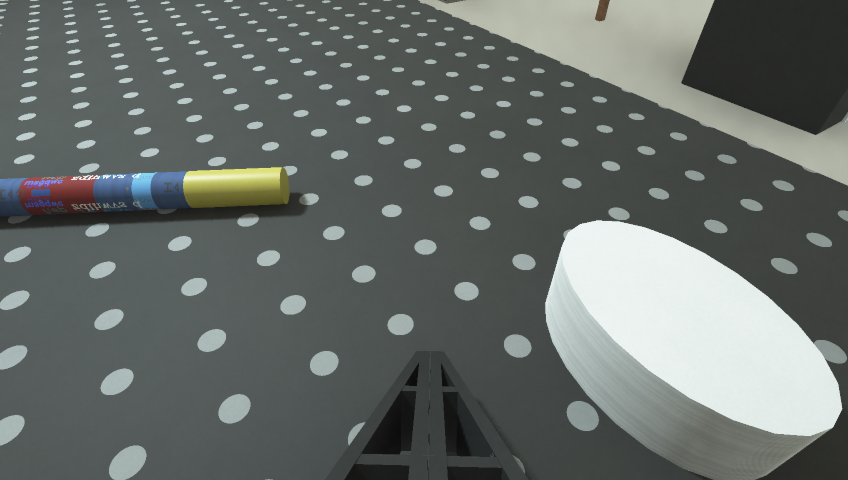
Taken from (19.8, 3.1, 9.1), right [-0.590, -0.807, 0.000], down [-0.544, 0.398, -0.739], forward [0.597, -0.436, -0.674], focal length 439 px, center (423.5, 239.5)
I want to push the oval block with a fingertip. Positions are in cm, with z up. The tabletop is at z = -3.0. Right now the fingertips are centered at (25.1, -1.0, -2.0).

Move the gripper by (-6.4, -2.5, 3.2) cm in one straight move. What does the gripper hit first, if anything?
Nothing

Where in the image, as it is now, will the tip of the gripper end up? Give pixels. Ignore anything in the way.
(766, 458)
